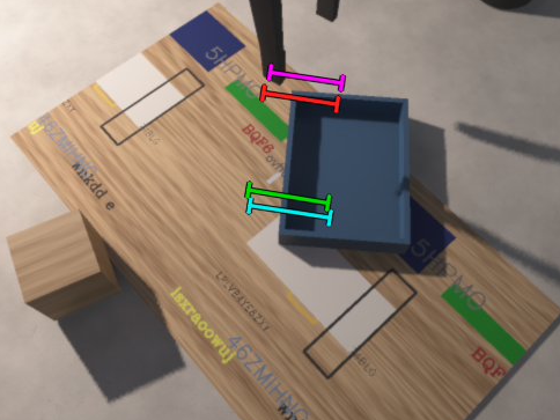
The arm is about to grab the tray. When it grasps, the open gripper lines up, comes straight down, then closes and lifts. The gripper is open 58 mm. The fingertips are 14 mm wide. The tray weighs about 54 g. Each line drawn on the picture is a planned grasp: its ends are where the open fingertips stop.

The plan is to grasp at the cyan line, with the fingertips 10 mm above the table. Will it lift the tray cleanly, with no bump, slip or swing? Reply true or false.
true
